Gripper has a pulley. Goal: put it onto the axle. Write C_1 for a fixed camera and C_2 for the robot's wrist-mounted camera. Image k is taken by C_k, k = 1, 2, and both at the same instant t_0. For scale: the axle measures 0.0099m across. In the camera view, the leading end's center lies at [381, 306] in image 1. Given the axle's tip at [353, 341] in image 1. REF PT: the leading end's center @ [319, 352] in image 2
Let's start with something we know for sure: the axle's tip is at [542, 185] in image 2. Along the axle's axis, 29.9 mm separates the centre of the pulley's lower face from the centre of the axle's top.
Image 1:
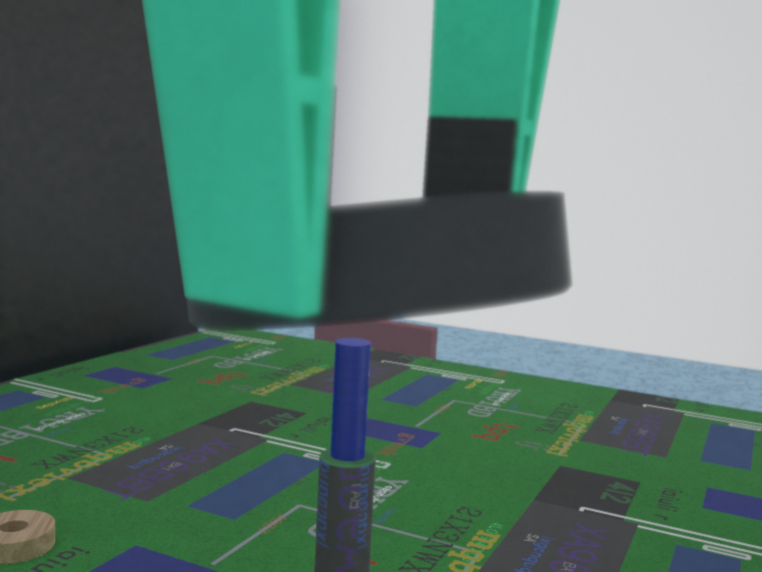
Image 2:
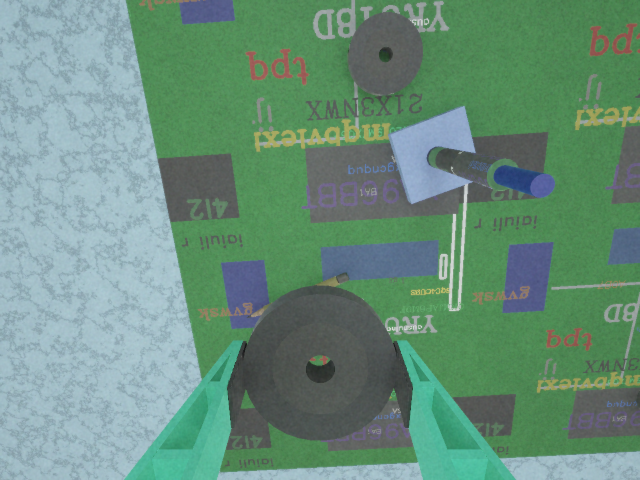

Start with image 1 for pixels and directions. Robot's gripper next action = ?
Swing the pulley's tail end 9° right and 7° towards the camera, pivoting on its leading end. Shift the pulley 5.0 mm left and 108.4 mm away from the camera. Then push it straight on.
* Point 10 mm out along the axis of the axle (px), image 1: [355, 306]
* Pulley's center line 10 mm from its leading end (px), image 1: [374, 235]
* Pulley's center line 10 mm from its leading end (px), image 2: [320, 365]
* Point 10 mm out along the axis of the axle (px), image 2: [558, 190]
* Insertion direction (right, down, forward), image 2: [0.00, -0.31, 0.95]
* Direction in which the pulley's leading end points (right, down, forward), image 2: [-0.03, -0.12, 0.99]
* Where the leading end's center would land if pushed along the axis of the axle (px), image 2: [319, 313]
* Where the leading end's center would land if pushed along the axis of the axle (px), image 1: [370, 506]
